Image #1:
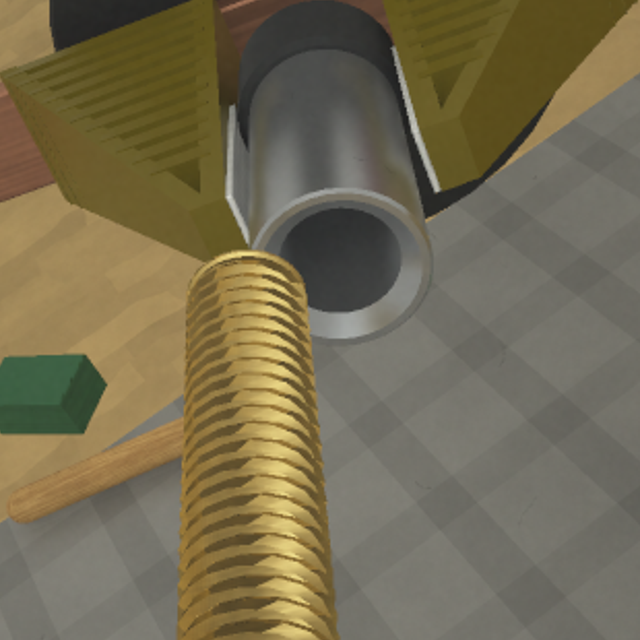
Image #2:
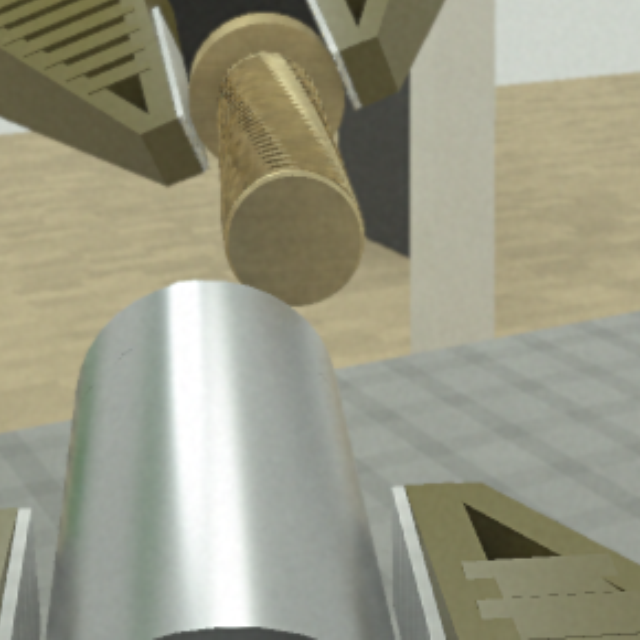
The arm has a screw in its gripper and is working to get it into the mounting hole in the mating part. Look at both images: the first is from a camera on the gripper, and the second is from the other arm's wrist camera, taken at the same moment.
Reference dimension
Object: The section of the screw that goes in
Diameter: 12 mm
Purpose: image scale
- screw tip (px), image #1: (246, 294)
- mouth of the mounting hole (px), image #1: (341, 271)
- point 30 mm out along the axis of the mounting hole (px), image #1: (361, 454)
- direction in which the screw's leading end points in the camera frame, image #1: [-0.02, -0.59, 0.81]
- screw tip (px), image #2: (294, 240)
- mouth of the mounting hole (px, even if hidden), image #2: (207, 398)
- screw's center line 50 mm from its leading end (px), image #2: (267, 104)
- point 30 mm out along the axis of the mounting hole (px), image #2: (198, 231)
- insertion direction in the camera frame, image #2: [0.04, 0.24, -0.97]
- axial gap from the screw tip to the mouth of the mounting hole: 11 mm
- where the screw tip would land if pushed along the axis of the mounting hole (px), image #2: (307, 302)
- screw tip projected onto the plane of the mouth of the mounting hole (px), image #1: (247, 238)
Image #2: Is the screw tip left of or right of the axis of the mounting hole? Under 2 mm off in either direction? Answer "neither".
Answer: right
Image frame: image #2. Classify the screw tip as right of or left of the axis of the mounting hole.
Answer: right
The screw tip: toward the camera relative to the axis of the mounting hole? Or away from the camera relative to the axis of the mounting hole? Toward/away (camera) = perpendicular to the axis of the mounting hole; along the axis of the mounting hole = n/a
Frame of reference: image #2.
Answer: toward
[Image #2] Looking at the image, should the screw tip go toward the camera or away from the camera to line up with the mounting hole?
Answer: away
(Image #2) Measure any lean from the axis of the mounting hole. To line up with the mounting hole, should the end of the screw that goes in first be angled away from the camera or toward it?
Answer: away
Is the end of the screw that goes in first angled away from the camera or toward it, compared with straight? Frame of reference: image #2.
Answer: toward
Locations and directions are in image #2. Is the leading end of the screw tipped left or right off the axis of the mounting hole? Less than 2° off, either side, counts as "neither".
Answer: neither
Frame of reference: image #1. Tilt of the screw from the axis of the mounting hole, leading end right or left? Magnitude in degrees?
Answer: left, 1°
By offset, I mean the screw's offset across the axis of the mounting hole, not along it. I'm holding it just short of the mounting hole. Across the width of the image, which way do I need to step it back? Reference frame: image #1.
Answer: To the right.
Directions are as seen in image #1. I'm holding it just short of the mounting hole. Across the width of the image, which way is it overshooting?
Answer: To the left.
